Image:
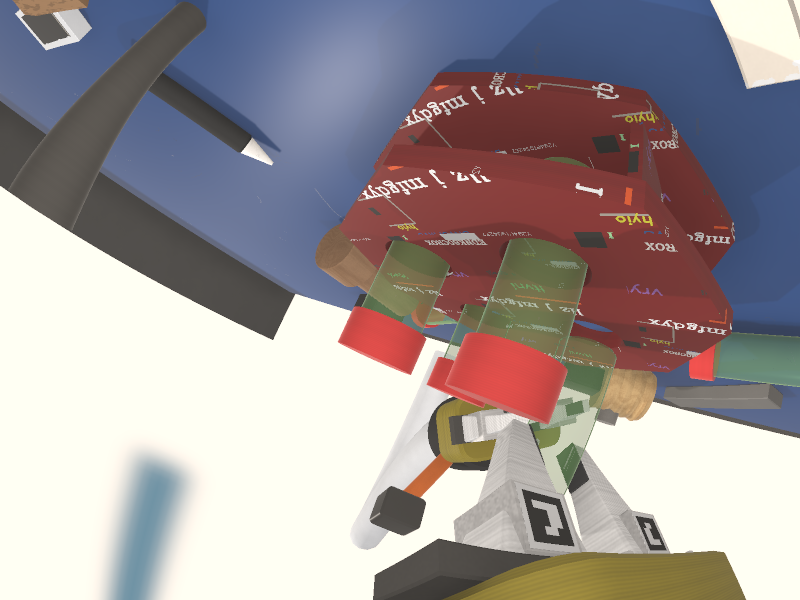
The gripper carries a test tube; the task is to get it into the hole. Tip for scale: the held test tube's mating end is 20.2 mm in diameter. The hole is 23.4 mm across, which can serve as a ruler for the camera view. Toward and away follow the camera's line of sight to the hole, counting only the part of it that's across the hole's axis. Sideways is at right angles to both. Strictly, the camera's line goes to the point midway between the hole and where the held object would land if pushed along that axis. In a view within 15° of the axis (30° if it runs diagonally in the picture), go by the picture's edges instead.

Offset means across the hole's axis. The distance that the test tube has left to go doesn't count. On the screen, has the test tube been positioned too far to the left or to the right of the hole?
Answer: It has been positioned too far to the right.
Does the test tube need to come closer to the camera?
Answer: No.
